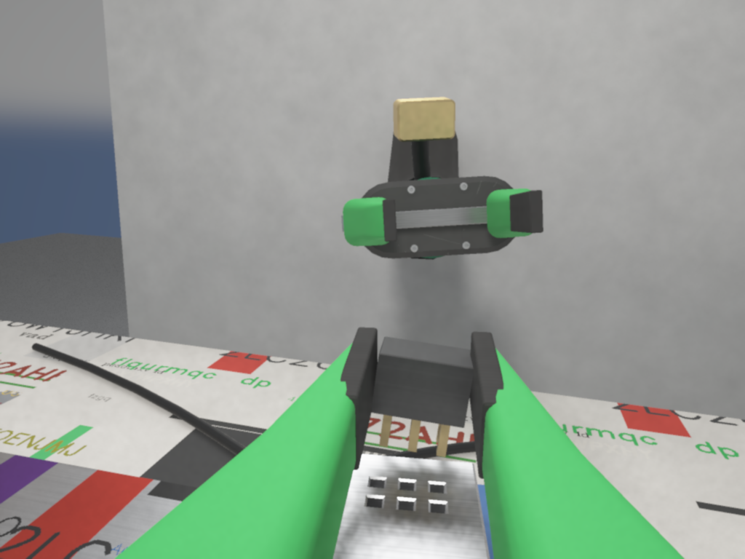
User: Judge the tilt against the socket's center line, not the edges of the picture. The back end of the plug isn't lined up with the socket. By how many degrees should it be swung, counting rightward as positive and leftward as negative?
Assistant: -5°
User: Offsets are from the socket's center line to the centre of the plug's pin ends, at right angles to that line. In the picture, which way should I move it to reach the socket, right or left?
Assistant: left
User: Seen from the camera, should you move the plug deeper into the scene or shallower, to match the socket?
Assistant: Shallower
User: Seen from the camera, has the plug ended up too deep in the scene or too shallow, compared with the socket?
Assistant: Too deep
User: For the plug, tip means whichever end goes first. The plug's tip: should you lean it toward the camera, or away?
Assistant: away
